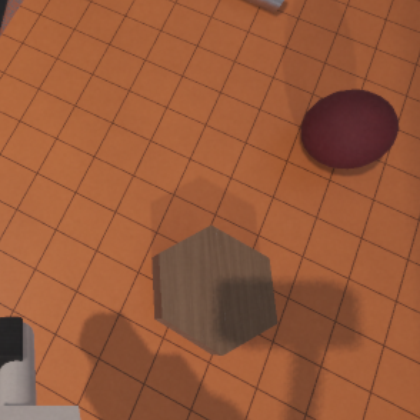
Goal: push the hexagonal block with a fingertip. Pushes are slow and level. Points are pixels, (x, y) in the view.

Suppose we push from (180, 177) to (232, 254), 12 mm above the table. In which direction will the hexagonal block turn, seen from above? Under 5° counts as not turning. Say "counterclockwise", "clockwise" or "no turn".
clockwise
